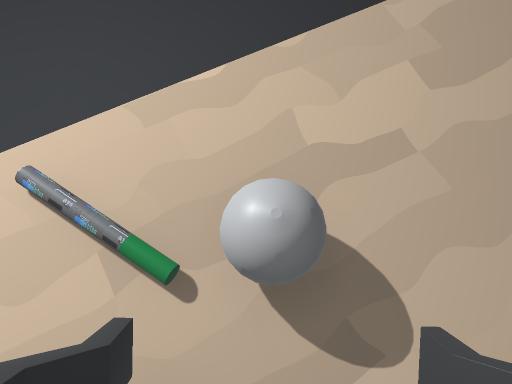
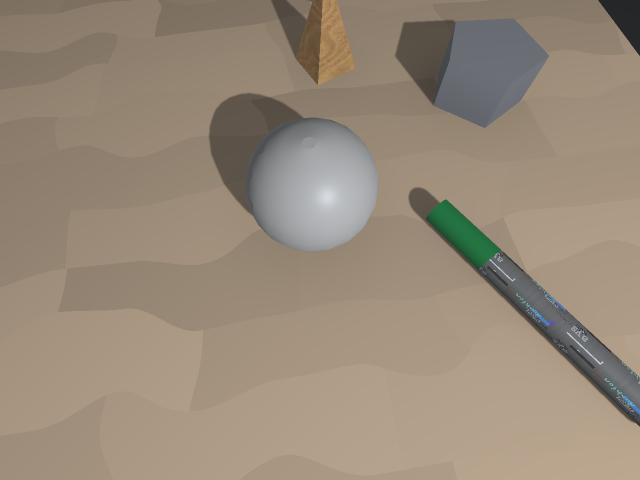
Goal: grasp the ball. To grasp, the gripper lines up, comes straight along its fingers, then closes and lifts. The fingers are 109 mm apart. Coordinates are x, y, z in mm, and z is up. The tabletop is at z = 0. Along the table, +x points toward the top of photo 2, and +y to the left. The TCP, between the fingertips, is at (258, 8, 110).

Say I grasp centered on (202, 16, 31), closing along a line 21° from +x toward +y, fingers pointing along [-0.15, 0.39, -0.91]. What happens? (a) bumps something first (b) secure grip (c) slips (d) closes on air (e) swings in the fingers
b
